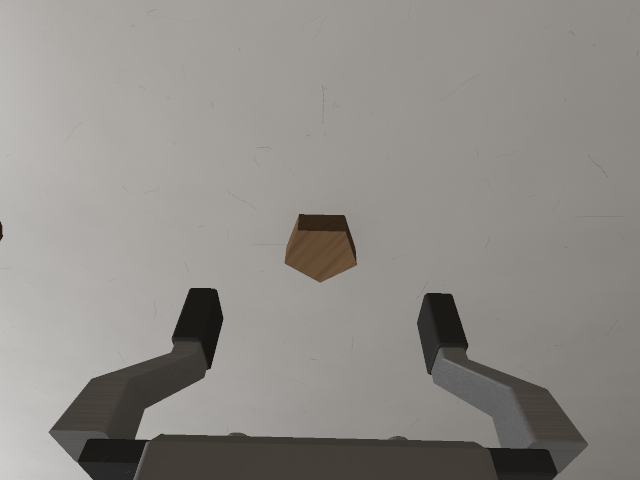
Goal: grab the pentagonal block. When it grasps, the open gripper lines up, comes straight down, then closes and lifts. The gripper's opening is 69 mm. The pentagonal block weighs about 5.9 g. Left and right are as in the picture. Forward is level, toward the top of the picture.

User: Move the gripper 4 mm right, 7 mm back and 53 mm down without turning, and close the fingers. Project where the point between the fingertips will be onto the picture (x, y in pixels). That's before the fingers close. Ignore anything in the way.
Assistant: (330, 227)

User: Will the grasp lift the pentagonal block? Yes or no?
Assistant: Yes

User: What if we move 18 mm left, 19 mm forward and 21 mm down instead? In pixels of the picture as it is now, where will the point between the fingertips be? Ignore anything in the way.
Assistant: (269, 224)

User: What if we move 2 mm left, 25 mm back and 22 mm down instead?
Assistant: (315, 305)
